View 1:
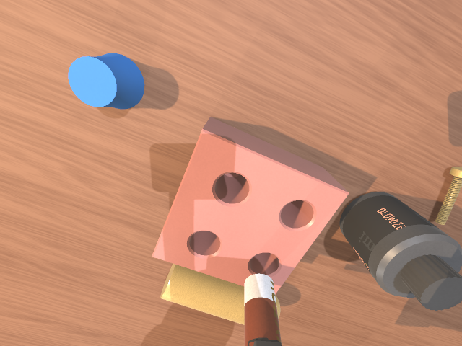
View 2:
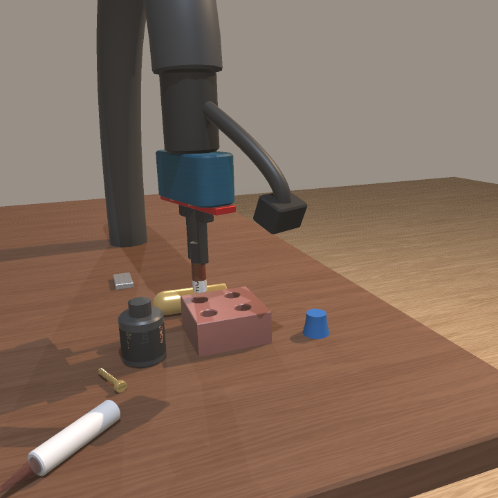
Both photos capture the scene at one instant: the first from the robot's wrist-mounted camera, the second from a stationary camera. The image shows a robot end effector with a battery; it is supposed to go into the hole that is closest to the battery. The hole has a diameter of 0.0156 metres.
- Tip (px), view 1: [258, 282]
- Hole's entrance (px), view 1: [264, 265]
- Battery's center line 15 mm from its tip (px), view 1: [260, 314]
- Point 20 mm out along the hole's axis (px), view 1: [270, 301]
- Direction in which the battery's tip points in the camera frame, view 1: [0.04, -0.45, 0.89]
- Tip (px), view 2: [200, 291]
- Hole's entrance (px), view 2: [199, 299]
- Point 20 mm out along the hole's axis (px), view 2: [198, 281]
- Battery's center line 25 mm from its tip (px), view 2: [198, 266]
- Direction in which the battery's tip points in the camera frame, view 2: [0.04, 0.98, 0.20]
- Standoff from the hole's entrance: 7.5 mm
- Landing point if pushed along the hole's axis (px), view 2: [200, 298]
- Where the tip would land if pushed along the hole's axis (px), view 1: [257, 270]
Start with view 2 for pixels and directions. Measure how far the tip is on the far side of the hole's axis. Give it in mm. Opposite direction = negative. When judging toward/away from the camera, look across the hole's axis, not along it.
+5.0
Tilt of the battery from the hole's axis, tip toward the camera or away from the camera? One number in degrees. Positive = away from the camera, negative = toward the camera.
-5
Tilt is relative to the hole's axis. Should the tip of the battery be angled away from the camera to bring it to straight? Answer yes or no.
yes
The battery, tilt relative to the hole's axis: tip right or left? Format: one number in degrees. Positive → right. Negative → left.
+1
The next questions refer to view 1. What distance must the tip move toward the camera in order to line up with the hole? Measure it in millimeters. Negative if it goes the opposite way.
+2.9
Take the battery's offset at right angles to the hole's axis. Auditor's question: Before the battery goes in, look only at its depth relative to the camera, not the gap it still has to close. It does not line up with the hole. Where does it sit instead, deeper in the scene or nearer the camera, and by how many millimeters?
Deeper in the scene, 2.9 mm
